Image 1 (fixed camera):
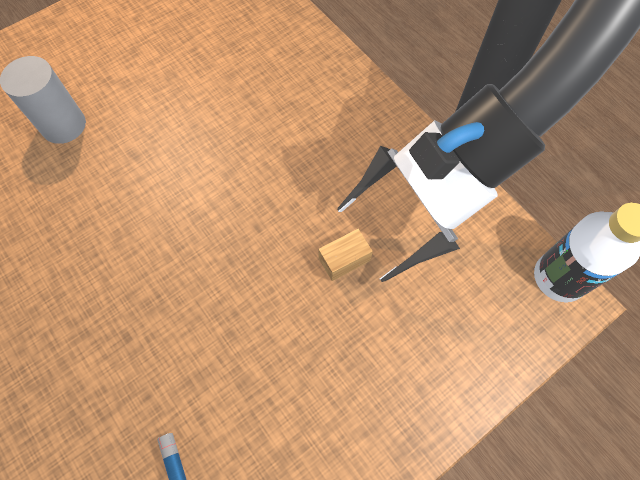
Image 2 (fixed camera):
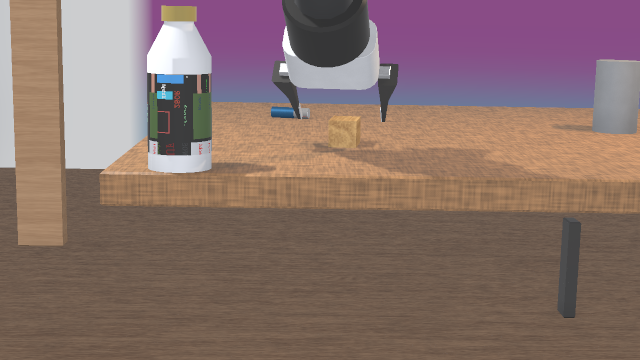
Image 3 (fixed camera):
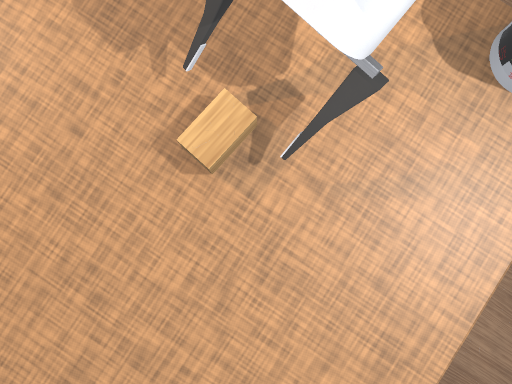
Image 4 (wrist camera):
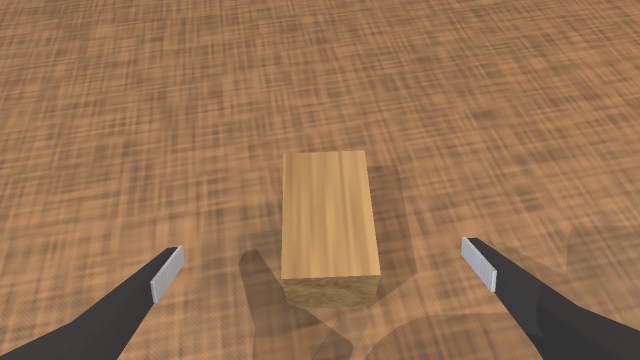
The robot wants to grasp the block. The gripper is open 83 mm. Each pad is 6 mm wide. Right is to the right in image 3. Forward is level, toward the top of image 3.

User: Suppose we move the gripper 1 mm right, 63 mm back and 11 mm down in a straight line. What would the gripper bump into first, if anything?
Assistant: The block
